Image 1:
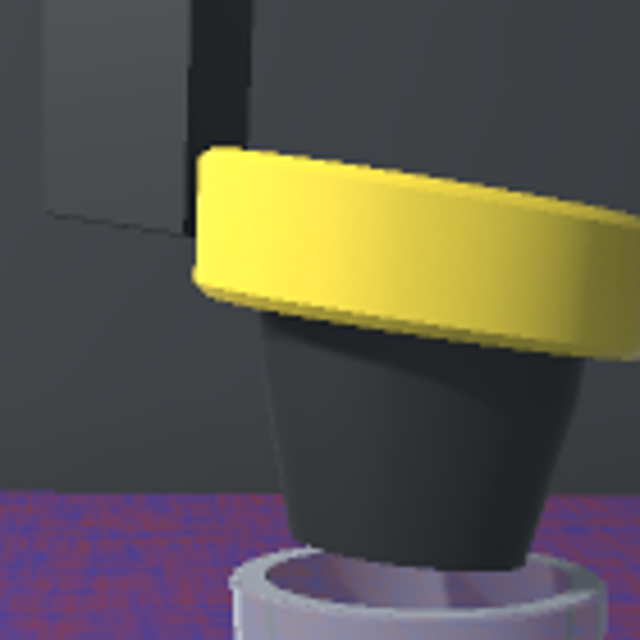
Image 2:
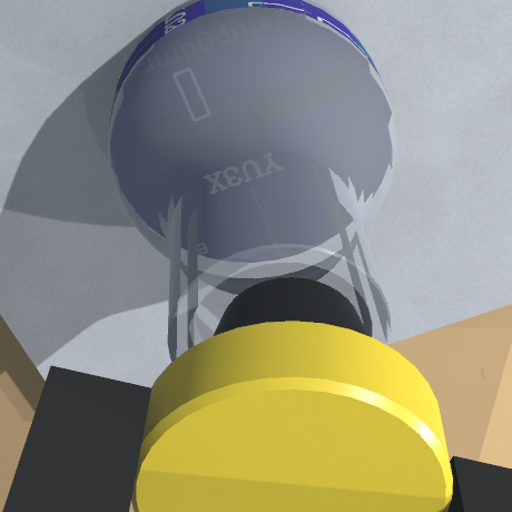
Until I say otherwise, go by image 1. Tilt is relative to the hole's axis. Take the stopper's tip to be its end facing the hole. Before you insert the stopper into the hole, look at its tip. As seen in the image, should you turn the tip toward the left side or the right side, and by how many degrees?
The right side, 6 degrees

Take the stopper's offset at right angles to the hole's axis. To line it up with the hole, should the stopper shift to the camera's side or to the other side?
the other side

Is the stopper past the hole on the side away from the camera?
No

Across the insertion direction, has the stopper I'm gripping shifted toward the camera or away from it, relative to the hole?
It has shifted toward the camera.

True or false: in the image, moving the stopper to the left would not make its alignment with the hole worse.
False

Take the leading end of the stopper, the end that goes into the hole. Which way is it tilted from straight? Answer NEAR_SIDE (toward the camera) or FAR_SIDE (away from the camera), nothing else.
NEAR_SIDE

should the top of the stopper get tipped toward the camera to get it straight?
yes
